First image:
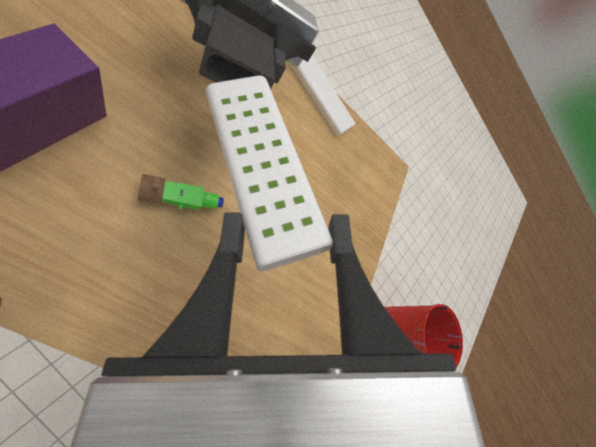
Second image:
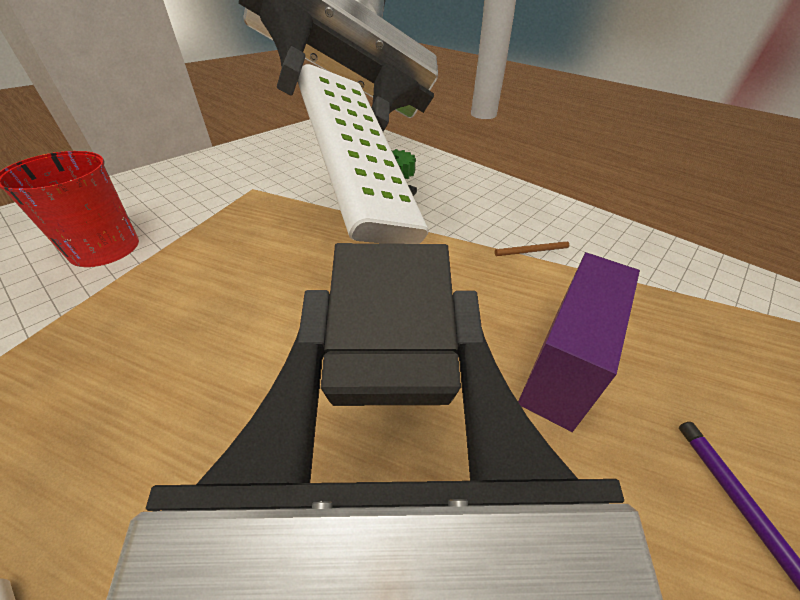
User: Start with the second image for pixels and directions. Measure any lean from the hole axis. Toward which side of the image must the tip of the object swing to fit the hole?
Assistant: Left
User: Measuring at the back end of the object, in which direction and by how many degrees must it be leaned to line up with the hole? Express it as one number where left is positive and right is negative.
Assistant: -18.0°
